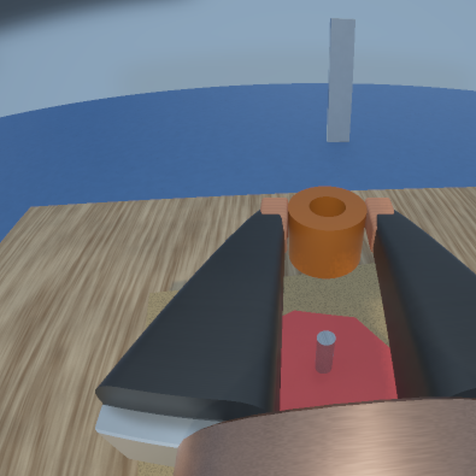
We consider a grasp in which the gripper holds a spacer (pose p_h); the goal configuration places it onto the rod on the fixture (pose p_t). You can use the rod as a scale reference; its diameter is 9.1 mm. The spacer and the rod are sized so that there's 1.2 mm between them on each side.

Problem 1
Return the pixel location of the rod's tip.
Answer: (326, 337)
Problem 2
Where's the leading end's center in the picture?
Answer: (324, 253)
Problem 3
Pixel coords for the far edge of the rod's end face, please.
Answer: (326, 330)
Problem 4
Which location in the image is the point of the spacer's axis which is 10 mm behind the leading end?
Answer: (326, 230)
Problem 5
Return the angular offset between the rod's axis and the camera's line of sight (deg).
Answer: 38
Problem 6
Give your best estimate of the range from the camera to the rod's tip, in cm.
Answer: 17.7 cm
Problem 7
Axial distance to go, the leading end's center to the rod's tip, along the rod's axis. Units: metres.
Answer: 0.0620 m
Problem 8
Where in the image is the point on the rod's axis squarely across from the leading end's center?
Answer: (335, 233)
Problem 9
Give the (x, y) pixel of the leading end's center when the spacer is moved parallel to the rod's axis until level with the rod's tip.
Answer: (317, 358)
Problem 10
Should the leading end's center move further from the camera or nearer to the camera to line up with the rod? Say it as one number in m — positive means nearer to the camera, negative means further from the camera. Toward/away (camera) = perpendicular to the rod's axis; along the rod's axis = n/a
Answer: -0.0124
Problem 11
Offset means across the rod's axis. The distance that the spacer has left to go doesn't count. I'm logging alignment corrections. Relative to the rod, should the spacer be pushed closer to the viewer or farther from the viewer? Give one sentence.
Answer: It should be pushed farther from the viewer.
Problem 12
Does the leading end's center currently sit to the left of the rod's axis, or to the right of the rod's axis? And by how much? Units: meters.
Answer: 0.0032 m left
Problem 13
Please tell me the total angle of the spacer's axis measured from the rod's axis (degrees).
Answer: 3
